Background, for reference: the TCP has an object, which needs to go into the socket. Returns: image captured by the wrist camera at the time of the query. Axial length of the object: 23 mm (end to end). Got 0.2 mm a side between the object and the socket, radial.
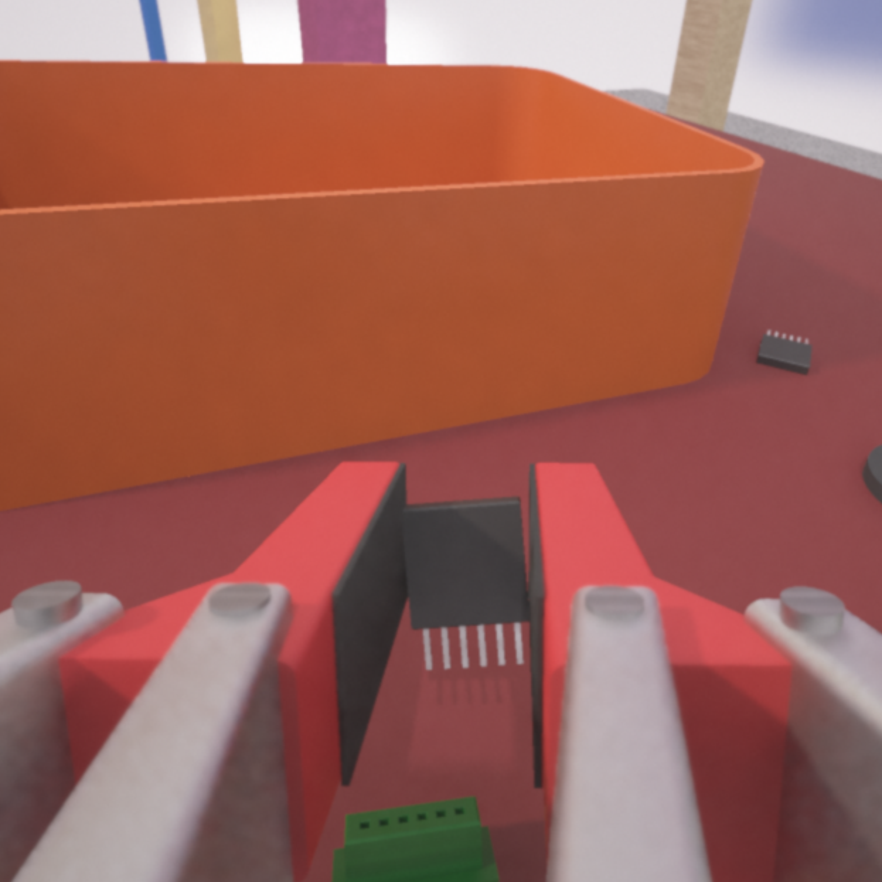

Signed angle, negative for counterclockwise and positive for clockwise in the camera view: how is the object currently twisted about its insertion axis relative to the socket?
12°
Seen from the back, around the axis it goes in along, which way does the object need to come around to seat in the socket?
Counterclockwise
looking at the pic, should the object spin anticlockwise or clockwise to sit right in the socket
anticlockwise
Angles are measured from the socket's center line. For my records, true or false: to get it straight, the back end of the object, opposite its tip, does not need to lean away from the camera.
True
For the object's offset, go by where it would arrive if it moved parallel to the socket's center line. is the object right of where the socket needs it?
yes
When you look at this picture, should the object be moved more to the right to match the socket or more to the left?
left
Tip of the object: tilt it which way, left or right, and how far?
3° to the left
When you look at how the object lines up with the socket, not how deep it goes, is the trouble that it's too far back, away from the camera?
Yes
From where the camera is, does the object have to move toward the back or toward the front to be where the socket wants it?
front
